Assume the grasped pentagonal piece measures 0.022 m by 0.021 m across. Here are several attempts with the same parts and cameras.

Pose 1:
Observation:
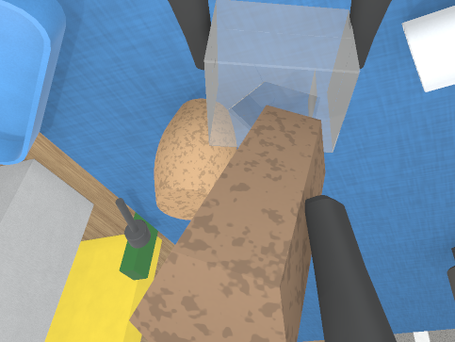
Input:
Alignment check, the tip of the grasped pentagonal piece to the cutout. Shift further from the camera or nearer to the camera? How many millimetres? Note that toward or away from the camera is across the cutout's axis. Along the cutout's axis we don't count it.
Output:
0.0 mm
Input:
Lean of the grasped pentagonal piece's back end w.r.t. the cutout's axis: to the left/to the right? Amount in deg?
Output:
11° left
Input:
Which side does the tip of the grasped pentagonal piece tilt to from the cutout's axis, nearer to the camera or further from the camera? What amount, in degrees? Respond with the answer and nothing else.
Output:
31° further
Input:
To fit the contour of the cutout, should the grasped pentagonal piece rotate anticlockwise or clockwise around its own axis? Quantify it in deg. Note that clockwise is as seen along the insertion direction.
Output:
14° clockwise

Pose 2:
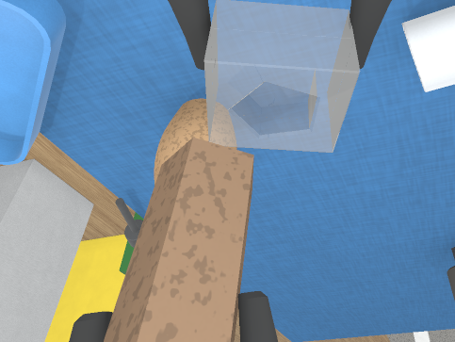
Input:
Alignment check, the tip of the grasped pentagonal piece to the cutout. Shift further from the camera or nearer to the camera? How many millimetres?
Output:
1.0 mm further
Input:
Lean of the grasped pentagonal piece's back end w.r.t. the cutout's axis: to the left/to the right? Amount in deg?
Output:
3° left
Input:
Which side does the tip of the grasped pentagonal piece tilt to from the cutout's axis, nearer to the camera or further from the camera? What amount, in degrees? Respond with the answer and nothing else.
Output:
4° further
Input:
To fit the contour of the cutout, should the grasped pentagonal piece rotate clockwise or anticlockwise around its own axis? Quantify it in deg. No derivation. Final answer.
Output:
1° clockwise

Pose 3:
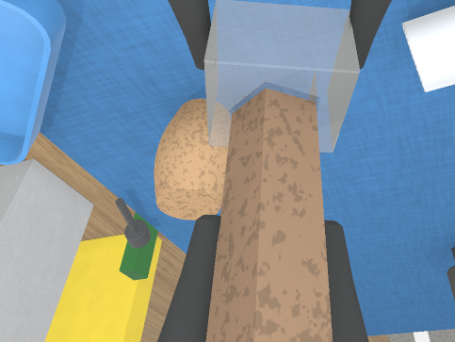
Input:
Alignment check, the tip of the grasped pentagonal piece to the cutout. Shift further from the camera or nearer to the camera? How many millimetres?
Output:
0.0 mm
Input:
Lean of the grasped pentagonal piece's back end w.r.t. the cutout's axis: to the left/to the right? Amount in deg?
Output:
0°
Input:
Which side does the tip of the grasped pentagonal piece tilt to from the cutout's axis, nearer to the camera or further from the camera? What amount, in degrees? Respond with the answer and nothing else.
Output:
0°
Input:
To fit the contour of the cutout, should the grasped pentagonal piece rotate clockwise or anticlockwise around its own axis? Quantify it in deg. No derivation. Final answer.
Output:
0°

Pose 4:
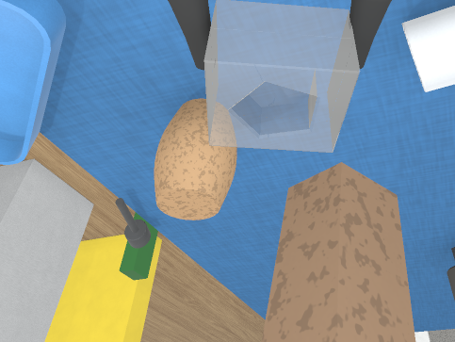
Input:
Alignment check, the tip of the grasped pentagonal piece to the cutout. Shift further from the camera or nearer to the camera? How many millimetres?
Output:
3.1 mm further
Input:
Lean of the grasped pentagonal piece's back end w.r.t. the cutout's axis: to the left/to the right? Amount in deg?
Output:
7° left
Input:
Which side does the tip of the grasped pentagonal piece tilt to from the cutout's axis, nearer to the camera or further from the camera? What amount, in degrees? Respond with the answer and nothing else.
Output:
16° further
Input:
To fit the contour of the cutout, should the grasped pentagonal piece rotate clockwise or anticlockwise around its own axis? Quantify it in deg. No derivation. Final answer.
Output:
7° anticlockwise

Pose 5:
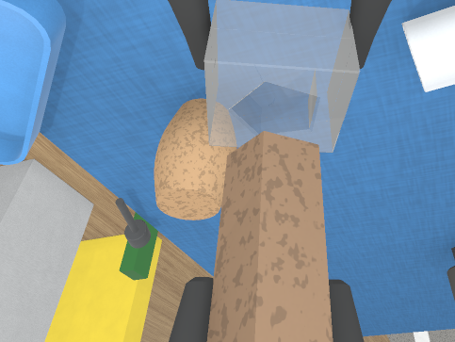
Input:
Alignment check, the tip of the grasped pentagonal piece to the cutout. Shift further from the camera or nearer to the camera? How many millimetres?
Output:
0.0 mm
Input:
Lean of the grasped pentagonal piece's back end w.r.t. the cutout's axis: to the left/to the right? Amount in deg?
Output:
0°
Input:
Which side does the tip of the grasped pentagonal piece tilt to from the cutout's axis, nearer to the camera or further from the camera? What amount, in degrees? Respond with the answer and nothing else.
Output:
0°
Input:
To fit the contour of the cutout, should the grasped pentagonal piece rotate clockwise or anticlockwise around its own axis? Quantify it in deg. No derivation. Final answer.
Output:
0°

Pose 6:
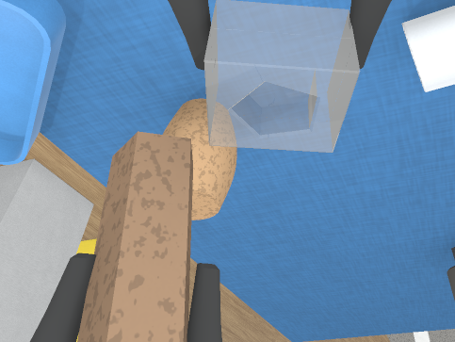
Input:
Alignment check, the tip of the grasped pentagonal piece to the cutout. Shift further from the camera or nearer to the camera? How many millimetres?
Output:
17.1 mm nearer
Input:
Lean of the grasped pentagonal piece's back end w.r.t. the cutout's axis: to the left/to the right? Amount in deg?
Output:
7° right
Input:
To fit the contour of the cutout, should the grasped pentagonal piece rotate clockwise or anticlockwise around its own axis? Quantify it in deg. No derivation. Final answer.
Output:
1° anticlockwise
